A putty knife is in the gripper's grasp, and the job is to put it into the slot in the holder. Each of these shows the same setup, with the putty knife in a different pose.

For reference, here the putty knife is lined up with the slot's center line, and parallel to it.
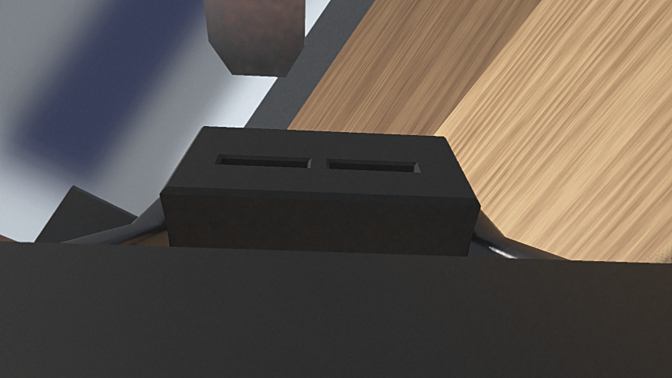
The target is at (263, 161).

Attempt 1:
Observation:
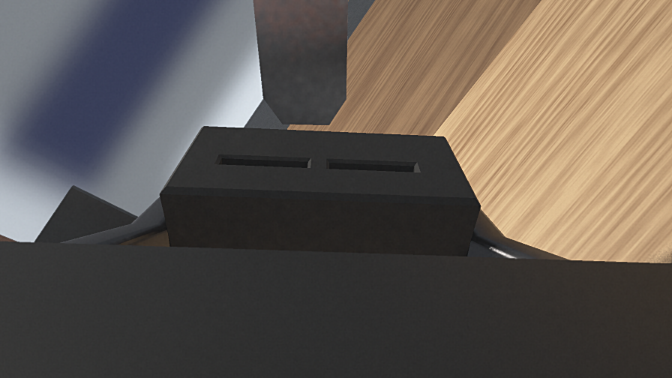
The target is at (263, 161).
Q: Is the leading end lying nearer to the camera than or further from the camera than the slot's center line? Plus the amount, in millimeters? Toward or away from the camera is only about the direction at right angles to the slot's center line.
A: 5 mm further

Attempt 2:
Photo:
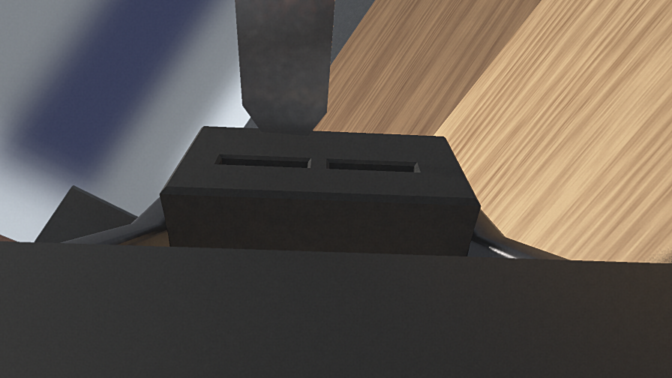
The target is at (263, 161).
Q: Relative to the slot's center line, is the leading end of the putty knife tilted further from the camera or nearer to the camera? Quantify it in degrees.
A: 5 degrees further
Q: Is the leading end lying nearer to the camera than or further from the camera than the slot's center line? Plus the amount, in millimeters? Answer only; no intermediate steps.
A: 3 mm further

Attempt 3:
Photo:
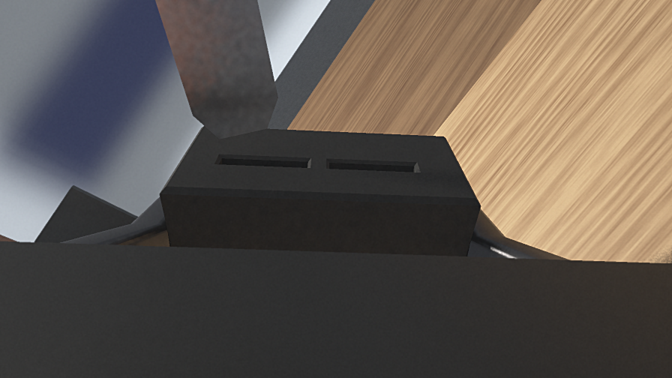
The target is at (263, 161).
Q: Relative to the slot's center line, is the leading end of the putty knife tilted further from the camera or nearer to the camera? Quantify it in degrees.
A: 7 degrees nearer
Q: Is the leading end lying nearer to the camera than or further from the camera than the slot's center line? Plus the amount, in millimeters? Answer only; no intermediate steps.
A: 3 mm further

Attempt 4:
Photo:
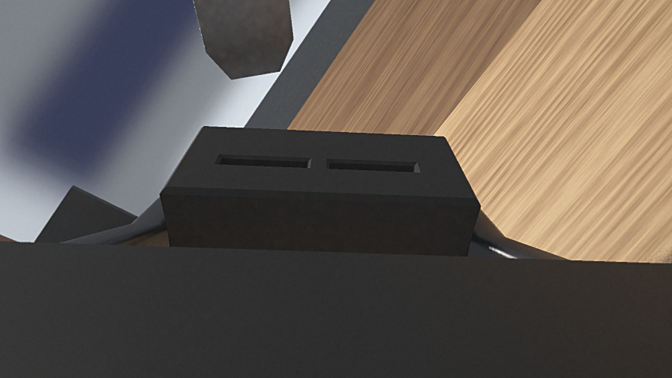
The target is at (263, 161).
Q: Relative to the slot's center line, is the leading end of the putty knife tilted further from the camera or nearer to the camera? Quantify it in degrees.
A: 1 degree nearer
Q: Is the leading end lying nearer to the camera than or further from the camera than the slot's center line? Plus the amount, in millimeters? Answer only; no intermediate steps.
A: 8 mm further

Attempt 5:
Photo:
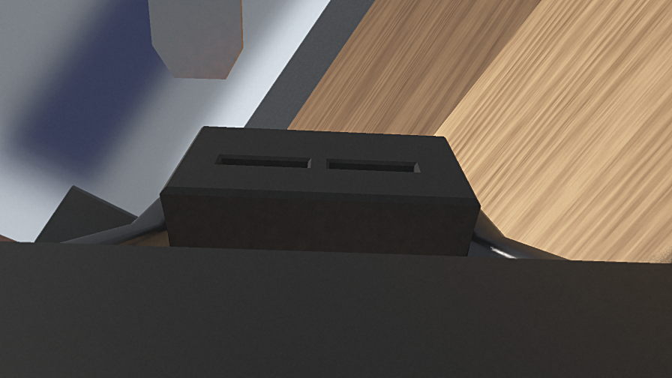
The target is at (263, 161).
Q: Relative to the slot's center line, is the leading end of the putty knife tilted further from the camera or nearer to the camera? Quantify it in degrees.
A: 18 degrees nearer
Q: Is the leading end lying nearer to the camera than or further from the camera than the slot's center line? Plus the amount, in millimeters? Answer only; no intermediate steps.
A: 8 mm further

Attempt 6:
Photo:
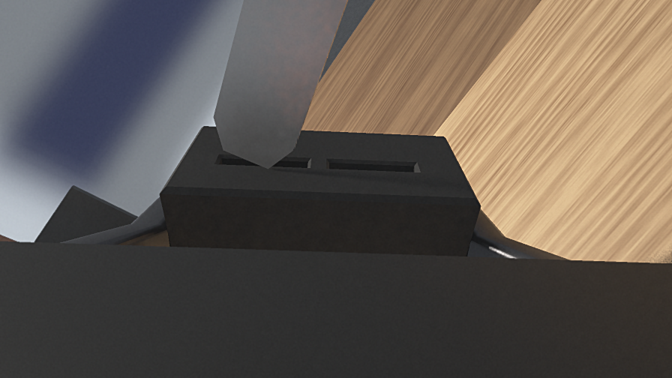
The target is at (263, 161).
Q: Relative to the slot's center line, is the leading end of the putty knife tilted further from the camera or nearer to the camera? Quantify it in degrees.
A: 4 degrees nearer
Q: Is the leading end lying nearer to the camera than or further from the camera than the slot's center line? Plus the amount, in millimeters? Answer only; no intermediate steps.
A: 2 mm nearer

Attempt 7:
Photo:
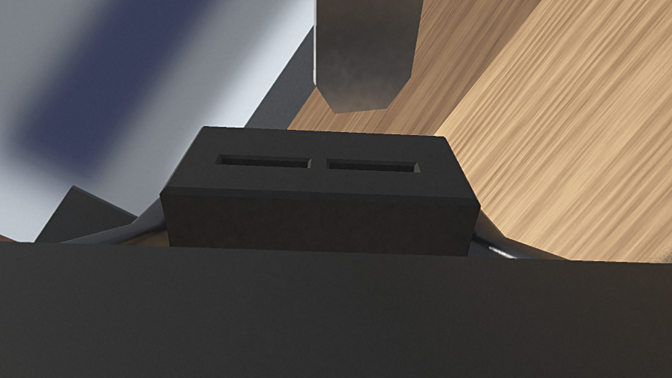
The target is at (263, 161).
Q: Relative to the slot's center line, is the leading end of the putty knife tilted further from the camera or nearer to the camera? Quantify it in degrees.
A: 7 degrees further
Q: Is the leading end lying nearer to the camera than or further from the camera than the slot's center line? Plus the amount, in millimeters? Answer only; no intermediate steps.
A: 9 mm nearer
